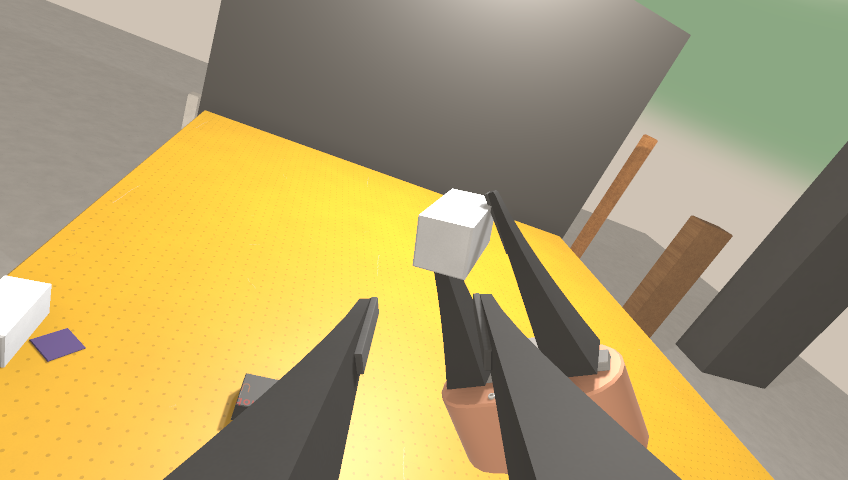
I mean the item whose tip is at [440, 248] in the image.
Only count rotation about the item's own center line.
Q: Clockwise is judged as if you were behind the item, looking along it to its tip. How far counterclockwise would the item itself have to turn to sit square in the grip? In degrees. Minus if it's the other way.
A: -31

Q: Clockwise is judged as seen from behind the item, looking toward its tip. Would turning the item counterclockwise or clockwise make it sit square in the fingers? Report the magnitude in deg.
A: 31° clockwise

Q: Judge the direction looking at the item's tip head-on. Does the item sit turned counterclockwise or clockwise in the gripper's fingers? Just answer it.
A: clockwise

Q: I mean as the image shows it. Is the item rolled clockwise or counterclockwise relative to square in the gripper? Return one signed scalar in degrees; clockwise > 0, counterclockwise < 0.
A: 31
